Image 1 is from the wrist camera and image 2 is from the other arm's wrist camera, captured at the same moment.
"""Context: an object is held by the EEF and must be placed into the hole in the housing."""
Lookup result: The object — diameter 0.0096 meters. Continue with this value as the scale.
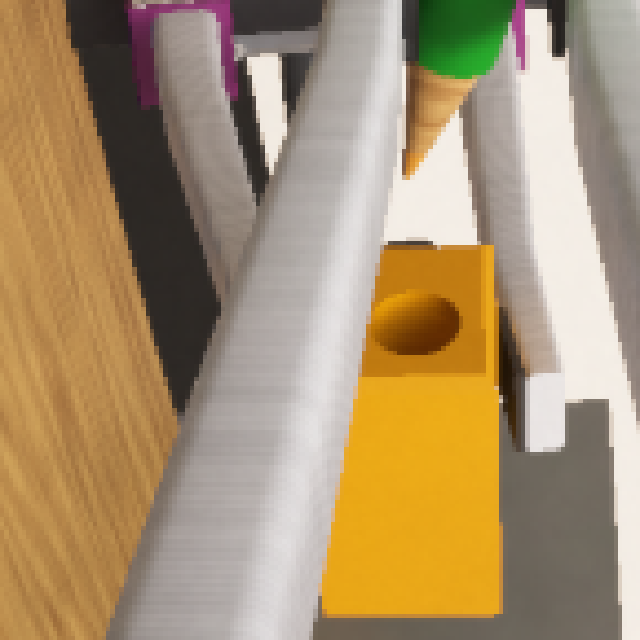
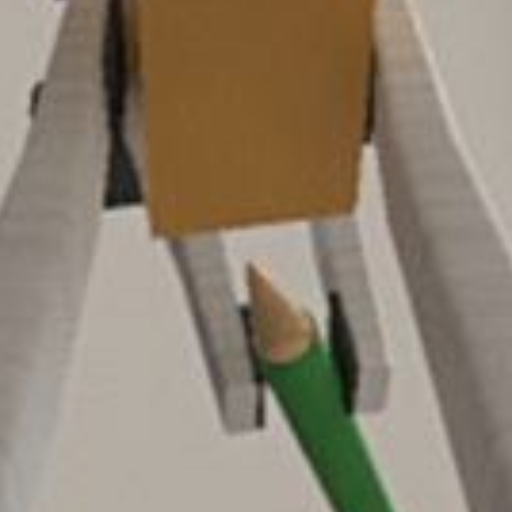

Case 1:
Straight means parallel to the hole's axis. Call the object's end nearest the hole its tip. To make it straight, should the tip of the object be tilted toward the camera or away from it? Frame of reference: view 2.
The tip should be tilted 9° away from the camera.
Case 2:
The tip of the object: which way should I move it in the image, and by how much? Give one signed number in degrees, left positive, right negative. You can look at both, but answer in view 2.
-14°
